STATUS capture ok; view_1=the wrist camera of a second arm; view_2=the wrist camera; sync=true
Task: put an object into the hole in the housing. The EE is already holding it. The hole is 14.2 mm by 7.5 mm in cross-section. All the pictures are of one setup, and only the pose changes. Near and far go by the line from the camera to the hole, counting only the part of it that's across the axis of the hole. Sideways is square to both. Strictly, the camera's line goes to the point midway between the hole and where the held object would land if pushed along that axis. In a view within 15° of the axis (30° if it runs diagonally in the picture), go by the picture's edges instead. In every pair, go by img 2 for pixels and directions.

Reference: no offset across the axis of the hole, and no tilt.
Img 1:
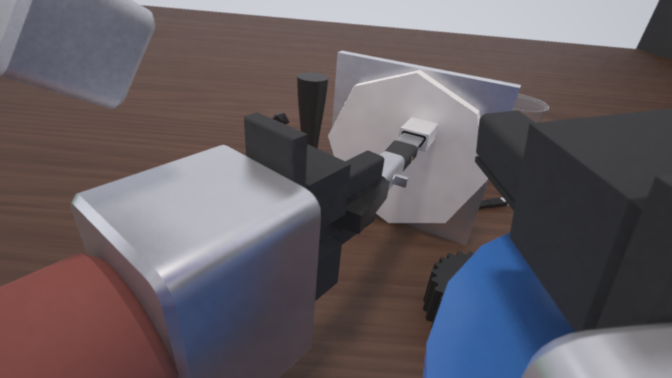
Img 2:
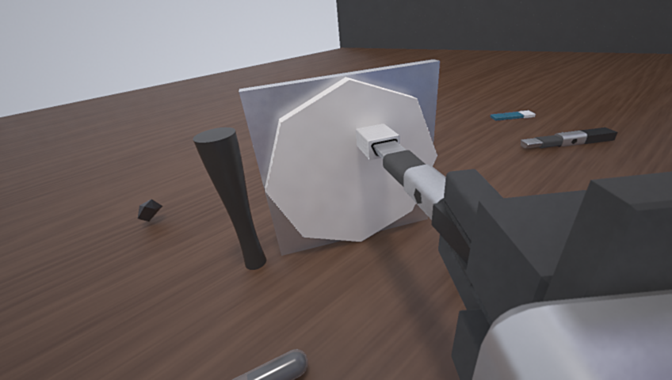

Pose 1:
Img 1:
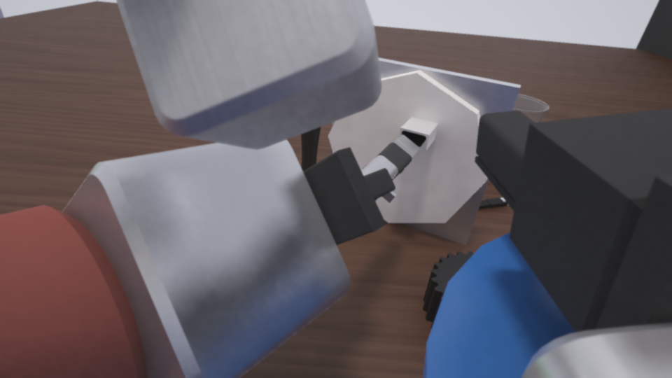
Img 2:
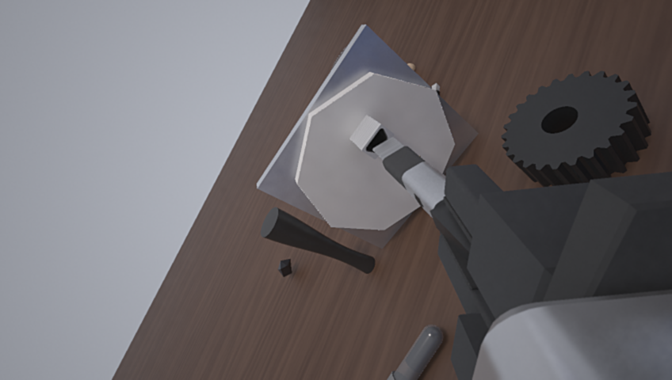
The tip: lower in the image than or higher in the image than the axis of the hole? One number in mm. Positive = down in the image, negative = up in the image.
-0.2

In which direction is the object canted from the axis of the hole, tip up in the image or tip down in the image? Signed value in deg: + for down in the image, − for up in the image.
-2.1

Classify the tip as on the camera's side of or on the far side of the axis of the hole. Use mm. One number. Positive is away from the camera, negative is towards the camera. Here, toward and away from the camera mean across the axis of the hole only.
-0.1

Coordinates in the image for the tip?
(384, 147)

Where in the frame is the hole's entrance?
(378, 142)

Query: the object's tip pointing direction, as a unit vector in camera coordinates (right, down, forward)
[-0.25, -0.48, 0.84]

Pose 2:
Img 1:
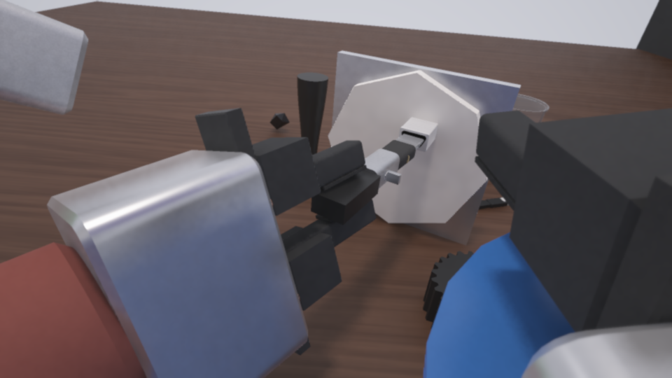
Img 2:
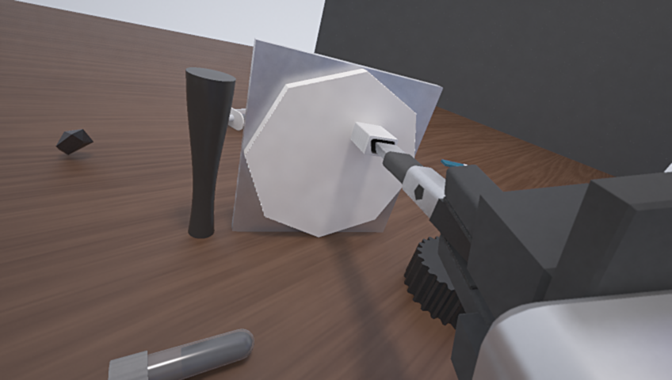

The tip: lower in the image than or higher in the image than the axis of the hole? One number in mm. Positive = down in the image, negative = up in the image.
-0.5

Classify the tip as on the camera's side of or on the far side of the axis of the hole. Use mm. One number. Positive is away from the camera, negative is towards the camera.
0.6

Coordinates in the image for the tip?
(384, 148)

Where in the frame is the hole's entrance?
(381, 147)

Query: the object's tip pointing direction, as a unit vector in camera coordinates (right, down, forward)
[-0.25, -0.48, 0.84]
